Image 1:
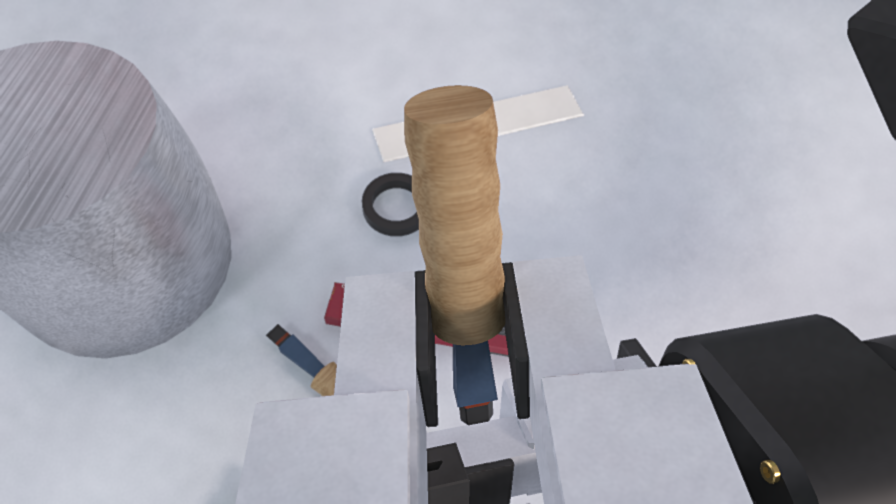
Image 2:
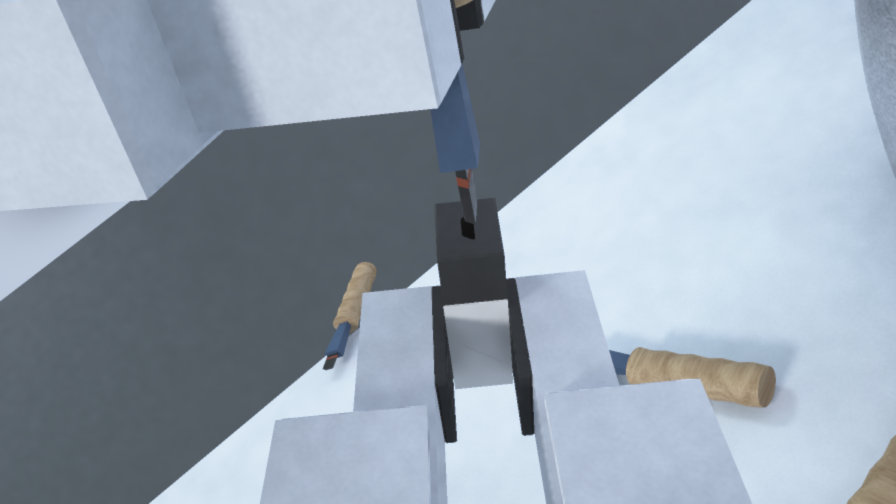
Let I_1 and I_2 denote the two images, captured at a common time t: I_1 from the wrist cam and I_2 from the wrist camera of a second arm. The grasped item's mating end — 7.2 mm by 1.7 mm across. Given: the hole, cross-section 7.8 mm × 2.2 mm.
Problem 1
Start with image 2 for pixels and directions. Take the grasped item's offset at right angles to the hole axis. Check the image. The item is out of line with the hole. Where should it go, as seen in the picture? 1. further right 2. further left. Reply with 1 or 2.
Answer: 2

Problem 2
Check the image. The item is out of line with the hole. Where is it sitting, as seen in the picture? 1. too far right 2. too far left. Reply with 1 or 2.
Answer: 1

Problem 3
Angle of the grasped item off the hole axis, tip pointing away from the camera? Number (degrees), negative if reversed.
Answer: -6.3

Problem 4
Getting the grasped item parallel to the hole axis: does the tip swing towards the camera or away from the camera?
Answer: away
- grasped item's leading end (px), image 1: (477, 420)
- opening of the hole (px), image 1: (426, 467)
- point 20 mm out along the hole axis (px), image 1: (424, 402)
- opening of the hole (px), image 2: (467, 226)

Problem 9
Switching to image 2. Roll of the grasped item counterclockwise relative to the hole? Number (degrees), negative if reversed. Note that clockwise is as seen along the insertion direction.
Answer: -5.5

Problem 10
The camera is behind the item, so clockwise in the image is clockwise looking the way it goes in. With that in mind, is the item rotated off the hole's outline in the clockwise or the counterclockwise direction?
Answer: It's rotated off in the clockwise direction.
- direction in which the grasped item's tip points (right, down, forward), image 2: [0.18, 0.84, 0.52]
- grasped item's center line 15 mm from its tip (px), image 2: (453, 117)

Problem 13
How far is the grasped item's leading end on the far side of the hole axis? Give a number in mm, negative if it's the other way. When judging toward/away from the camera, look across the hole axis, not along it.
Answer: -12
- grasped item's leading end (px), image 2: (471, 212)
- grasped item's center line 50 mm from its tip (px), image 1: (460, 238)
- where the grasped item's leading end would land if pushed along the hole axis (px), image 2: (476, 269)
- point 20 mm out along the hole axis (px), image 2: (456, 120)

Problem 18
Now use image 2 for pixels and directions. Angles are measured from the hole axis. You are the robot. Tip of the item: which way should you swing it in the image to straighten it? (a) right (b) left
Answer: b
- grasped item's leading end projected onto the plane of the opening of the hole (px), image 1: (476, 454)

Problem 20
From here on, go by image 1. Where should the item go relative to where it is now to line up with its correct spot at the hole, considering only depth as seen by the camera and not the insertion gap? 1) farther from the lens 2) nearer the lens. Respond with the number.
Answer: 2

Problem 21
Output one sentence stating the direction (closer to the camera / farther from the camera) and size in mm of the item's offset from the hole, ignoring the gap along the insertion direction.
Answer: The item is 4 mm farther from the camera.

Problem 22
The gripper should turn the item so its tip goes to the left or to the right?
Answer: So the tip goes to the left.
